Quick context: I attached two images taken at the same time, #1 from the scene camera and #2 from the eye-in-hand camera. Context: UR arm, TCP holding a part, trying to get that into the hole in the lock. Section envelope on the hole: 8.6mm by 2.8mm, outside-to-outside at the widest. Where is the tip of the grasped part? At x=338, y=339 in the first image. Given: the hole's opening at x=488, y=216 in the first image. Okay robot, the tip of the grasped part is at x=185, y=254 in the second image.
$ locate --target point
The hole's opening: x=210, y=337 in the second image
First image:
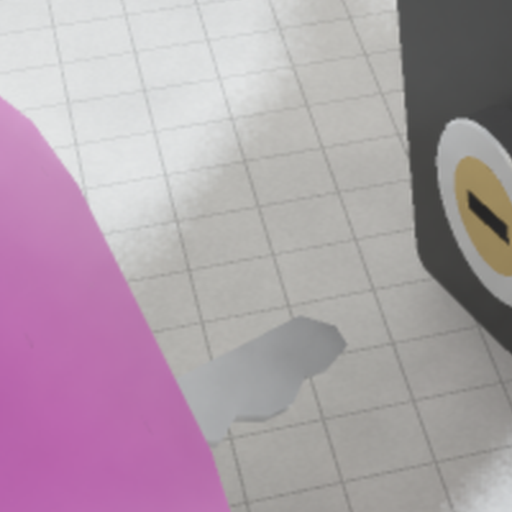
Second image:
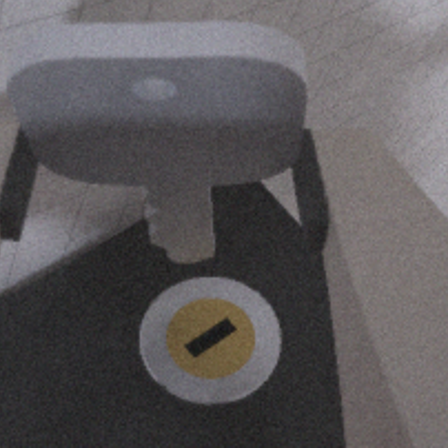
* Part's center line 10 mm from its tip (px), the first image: x=263, y=378
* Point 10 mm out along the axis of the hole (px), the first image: x=412, y=248
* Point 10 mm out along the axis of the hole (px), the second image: x=214, y=320
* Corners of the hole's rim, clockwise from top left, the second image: x=183, y=345, x=226, y=317, x=237, y=329, x=194, y=358
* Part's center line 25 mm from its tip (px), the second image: x=174, y=190
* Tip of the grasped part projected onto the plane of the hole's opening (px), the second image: x=181, y=296
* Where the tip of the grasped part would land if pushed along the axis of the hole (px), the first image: x=488, y=275
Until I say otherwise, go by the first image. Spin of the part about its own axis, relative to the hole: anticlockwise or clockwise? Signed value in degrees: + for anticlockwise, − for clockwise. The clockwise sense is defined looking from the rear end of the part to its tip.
-37
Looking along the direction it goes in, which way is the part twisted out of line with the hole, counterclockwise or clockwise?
It's twisted 37° clockwise out of line.
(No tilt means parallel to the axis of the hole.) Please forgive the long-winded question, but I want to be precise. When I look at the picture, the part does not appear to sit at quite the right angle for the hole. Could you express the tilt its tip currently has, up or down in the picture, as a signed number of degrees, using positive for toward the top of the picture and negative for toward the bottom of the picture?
+4°
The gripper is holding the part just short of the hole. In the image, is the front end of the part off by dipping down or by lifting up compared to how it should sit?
up
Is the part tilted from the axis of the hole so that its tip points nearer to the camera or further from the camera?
Further
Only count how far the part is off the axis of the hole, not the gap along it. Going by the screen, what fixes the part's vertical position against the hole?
Bring it higher
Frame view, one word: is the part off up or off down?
down
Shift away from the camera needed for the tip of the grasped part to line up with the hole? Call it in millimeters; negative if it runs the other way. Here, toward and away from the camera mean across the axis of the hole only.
-6.2
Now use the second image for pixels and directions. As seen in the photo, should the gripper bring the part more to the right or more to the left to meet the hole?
It should bring it more to the right.
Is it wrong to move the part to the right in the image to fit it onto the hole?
No
